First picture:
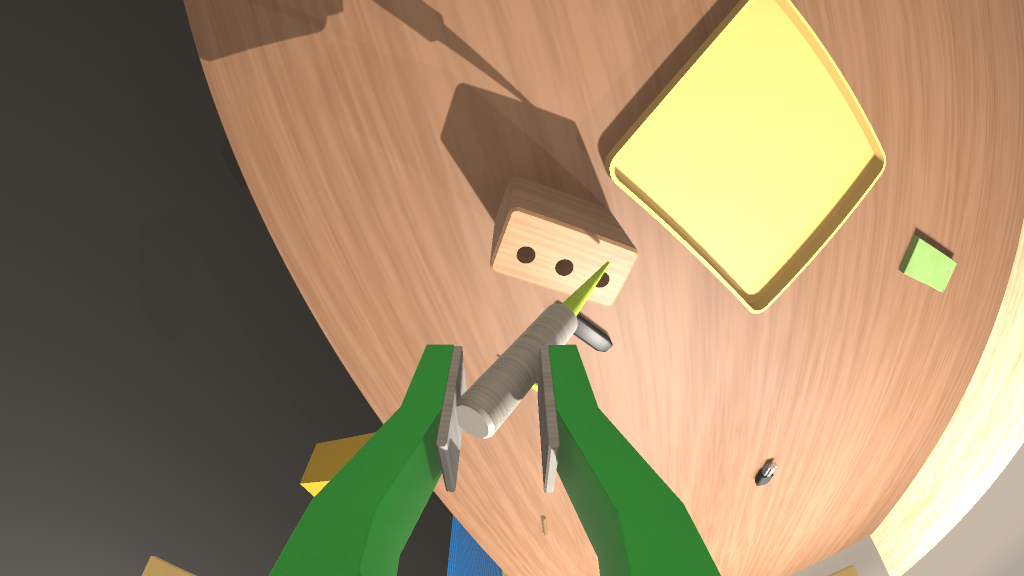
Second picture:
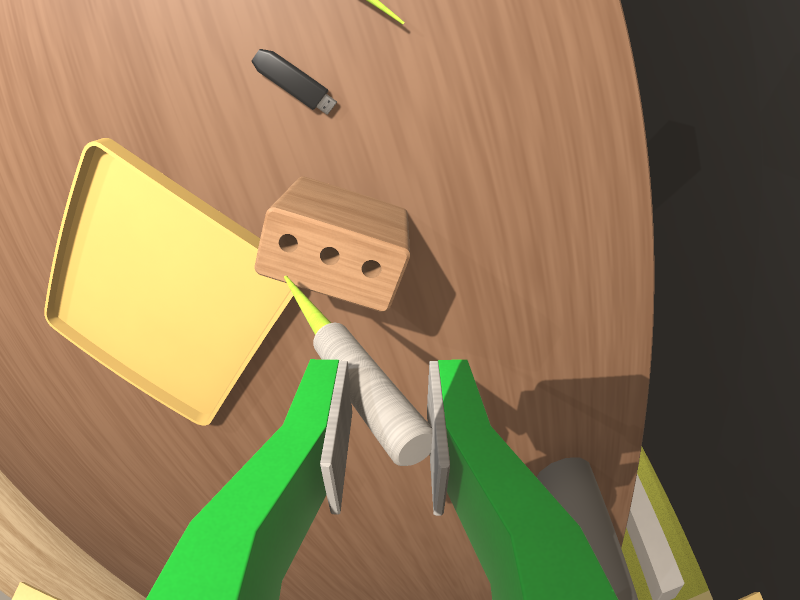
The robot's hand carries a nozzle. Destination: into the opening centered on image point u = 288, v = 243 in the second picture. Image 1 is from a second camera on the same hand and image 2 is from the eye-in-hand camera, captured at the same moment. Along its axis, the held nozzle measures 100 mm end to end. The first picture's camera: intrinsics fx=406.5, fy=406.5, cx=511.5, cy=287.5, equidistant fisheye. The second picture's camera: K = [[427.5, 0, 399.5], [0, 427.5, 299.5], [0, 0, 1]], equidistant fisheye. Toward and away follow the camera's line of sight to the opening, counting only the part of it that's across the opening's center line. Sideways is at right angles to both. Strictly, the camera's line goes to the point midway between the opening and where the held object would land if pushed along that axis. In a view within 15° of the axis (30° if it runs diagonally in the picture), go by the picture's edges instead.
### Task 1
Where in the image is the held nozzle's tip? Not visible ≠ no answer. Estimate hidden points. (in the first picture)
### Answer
(608, 262)

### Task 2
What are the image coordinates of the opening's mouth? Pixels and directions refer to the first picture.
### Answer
(600, 279)

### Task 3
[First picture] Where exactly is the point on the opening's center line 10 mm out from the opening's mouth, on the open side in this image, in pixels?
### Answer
(605, 290)

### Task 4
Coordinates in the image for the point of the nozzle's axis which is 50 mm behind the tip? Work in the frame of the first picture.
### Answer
(560, 320)

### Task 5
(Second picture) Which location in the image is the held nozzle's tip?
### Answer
(285, 277)

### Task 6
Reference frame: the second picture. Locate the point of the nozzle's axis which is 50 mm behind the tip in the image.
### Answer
(331, 339)

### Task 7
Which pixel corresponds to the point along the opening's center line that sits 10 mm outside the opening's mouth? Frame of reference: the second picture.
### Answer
(282, 252)

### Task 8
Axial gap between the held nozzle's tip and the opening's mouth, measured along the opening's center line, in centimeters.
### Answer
0.7 cm

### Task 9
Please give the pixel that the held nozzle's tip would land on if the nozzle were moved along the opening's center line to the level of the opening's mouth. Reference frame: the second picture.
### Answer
(289, 269)

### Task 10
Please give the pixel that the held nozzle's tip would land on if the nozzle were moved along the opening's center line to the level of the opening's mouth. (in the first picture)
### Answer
(604, 255)

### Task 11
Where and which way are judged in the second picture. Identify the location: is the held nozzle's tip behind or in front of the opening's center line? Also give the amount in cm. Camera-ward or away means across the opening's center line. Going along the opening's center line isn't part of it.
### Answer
behind, 1.0 cm

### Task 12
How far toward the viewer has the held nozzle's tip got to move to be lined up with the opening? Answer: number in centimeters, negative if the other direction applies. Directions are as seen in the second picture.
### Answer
1.0

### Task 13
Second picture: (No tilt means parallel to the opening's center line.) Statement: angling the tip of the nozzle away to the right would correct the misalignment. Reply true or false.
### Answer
true

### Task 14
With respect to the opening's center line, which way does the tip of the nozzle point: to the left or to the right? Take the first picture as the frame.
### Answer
right

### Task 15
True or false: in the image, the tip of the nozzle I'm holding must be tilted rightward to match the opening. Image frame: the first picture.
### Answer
False

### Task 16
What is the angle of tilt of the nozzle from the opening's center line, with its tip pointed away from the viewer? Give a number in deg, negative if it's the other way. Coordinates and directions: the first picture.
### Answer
15

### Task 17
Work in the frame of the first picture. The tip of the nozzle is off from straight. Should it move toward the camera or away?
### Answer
toward
